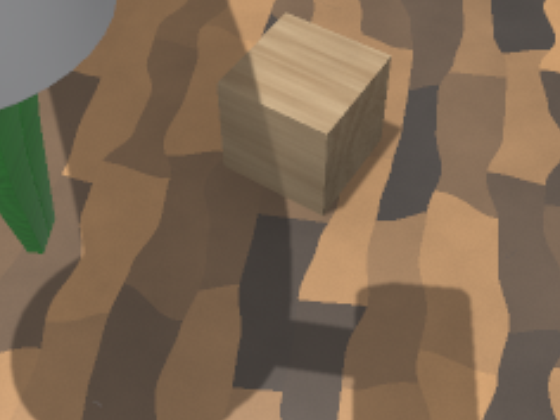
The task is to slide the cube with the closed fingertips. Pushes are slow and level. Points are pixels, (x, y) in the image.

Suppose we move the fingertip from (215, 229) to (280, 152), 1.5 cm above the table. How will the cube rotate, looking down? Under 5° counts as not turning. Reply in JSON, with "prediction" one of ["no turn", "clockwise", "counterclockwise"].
{"prediction": "no turn"}
